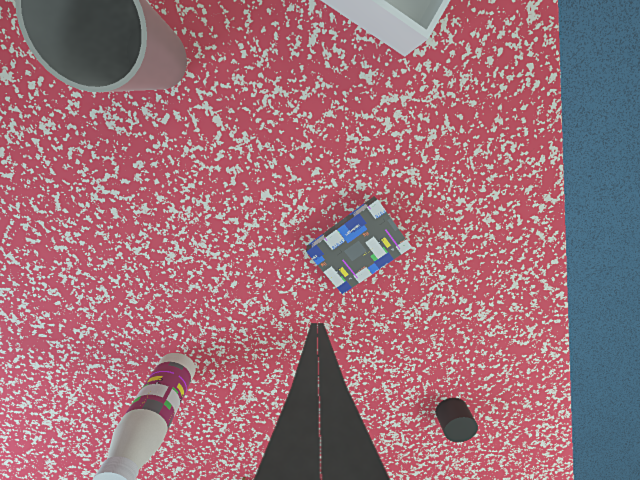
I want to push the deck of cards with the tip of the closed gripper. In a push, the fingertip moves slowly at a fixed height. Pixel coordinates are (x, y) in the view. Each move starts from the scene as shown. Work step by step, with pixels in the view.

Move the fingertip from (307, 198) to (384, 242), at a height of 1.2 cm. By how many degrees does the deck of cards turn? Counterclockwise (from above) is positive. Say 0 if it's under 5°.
Center of mass: (357, 246)
Looking along the push, its line passes 1.8 cm left of the center of mass.
Pushing on the left turns it clockwise.
Answer: -44

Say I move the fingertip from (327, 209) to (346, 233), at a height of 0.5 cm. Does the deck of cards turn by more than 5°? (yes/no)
Center of mass: (357, 246)
Looking along the push, its line passes 0.1 cm right of the center of mass.
That leaves almost no lever to turn it.
Answer: no

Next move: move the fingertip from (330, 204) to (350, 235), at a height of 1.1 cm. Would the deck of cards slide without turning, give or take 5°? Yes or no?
Center of mass: (357, 246)
The line of the push goes through the center of mass.
That leaves almost no lever to turn it.
Answer: Yes

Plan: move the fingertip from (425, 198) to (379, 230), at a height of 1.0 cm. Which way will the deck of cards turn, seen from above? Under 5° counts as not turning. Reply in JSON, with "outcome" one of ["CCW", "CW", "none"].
Center of mass: (357, 246)
The line of the push goes through the center of mass.
That leaves almost no lever to turn it.
Answer: {"outcome": "none"}

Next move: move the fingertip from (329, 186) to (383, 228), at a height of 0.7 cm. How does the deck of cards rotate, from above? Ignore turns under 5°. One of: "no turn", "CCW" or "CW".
Center of mass: (357, 246)
Looking along the push, its line passes 3.0 cm left of the center of mass.
Pushing on the left turns it clockwise.
Answer: CW

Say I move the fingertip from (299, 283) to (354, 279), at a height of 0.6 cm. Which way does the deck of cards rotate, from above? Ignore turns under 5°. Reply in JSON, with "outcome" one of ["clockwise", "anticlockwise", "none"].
Center of mass: (357, 246)
Looking along the push, its line passes 3.9 cm right of the center of mass.
Pushing on the right turns it counterclockwise.
Answer: {"outcome": "anticlockwise"}
